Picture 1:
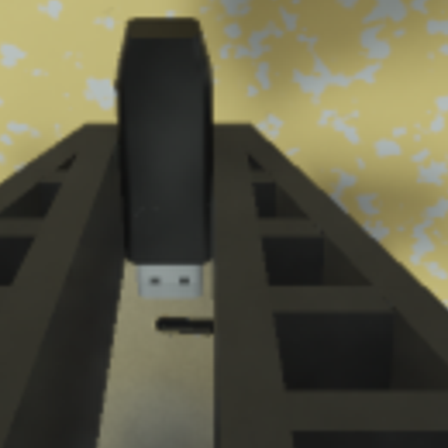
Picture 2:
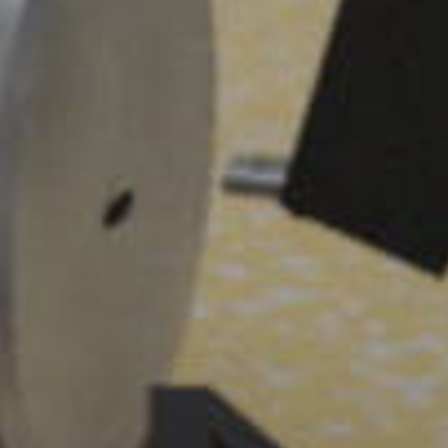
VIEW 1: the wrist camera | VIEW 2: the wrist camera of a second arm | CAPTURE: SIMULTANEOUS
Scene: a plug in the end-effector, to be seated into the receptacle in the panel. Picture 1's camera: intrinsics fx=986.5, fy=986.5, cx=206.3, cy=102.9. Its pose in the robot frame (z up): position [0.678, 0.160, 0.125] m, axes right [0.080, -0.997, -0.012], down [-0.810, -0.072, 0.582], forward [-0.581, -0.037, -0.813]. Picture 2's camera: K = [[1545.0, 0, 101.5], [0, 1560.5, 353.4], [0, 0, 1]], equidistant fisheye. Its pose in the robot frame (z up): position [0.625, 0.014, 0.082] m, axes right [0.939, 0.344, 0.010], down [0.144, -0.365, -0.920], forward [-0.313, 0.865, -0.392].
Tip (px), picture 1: [170, 292]
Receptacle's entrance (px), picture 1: [186, 325]
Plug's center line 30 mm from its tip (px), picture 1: [164, 96]
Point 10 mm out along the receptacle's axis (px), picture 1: [191, 273]
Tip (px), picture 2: [228, 173]
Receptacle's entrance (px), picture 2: [118, 207]
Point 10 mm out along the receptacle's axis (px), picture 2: [213, 219]
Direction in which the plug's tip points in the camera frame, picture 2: [-0.96, -0.12, 0.24]
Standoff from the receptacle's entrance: 11 mm
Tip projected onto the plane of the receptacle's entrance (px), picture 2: [127, 161]
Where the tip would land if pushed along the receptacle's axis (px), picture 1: [165, 348]
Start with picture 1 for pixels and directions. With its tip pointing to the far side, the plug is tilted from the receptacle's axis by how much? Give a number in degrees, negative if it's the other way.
0
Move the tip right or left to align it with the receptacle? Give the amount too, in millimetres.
Right, 2 mm
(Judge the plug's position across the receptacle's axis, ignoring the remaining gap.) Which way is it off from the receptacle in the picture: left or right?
Left
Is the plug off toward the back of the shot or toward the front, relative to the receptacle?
Toward the front
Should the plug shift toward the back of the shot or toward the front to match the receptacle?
Toward the back
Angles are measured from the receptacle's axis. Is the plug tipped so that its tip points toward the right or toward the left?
Its tip points toward the right.
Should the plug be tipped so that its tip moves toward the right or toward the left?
Its tip should move toward the left.
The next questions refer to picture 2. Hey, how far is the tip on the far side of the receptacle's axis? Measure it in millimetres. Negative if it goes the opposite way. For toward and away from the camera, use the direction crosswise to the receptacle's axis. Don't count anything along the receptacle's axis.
1
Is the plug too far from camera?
Yes
